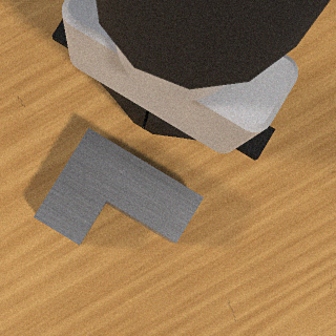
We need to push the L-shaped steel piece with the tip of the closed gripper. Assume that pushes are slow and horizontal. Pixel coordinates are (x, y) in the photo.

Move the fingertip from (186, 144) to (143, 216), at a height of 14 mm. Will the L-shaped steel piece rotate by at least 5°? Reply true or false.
true
